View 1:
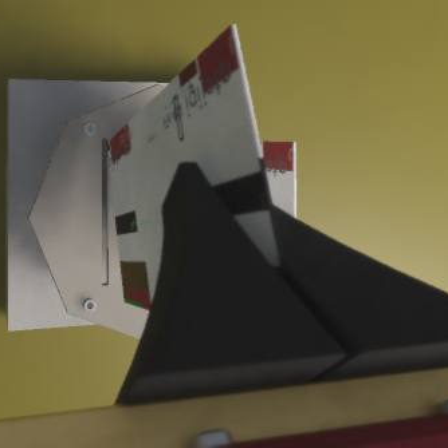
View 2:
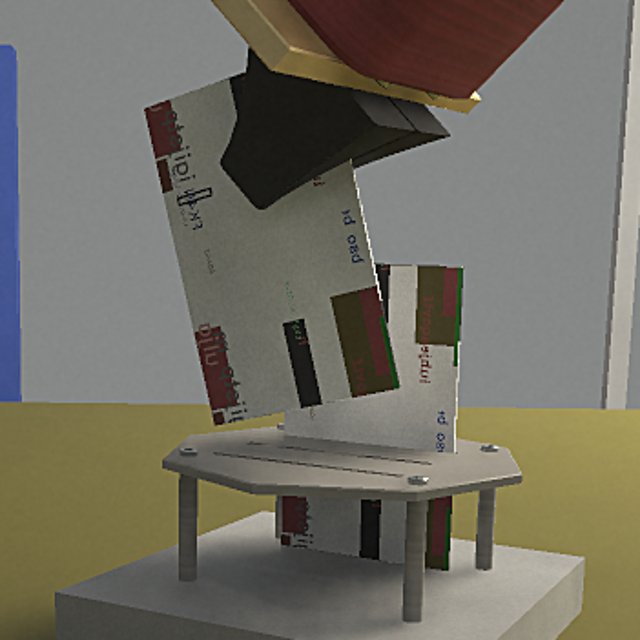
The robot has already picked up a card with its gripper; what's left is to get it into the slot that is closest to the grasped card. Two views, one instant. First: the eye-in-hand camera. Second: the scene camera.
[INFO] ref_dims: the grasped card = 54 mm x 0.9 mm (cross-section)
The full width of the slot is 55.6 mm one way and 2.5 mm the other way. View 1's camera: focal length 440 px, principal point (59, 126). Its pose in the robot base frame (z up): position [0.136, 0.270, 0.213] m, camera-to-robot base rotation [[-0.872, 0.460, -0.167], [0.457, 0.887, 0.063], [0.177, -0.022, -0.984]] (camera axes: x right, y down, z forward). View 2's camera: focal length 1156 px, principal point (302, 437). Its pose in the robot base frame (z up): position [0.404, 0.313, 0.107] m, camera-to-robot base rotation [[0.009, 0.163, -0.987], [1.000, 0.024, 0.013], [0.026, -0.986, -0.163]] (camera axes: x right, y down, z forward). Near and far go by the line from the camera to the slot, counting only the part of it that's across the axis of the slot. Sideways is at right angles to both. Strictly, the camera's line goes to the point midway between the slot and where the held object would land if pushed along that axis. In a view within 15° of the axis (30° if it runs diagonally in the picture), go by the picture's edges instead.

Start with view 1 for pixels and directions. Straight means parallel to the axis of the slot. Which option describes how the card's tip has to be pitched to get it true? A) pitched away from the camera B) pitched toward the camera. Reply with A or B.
B
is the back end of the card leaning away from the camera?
no
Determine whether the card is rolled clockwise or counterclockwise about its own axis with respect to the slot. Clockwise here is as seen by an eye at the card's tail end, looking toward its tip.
Counterclockwise
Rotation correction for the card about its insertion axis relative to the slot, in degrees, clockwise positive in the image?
+2
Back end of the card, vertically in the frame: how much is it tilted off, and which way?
12°, up
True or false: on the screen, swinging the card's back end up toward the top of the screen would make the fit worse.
True
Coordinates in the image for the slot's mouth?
(105, 211)
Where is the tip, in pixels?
(116, 218)
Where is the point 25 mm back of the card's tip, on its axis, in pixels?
(139, 211)
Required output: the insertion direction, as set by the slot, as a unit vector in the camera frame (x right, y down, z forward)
[-0.18, 0.02, 0.98]
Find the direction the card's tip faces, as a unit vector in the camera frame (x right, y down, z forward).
[-0.15, 0.28, 0.95]
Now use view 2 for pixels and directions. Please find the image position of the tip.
(303, 407)
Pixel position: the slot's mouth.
(303, 464)
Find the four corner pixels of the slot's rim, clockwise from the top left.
(209, 453), (214, 452), (404, 475), (400, 477)
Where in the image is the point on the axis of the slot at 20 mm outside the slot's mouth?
(305, 387)
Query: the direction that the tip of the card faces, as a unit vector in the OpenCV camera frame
[0.21, 0.98, 0.06]
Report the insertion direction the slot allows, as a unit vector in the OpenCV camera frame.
[-0.03, 0.99, 0.16]
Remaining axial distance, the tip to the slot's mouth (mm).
14.9 mm
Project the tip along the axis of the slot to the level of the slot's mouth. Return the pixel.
(302, 464)
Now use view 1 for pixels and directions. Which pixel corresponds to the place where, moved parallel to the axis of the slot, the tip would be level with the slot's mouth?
(104, 211)
